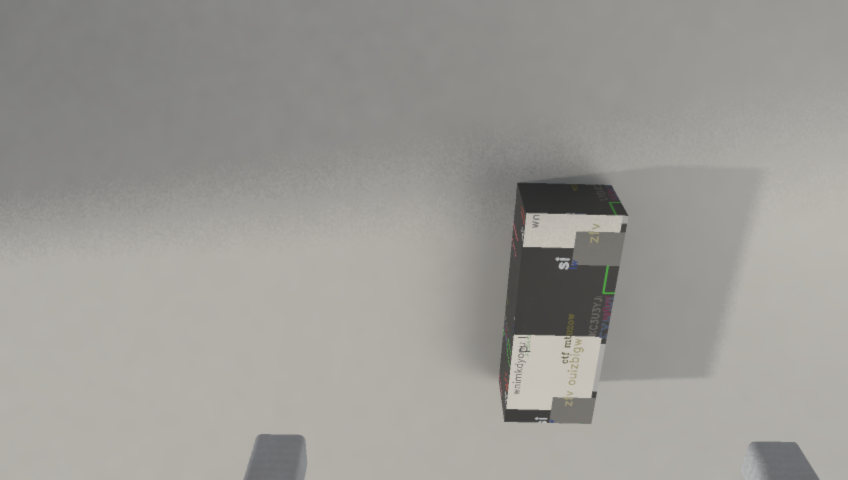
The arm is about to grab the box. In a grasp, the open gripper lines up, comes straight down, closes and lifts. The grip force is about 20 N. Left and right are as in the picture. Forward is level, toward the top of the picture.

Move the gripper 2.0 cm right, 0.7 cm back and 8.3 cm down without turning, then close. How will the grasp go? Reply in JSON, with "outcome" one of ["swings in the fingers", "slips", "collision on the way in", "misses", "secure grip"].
{"outcome": "secure grip"}

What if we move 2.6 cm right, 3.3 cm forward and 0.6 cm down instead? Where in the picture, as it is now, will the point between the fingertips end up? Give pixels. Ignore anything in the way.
(686, 286)

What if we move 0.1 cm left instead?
(519, 453)

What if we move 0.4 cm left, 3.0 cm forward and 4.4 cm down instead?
(492, 208)
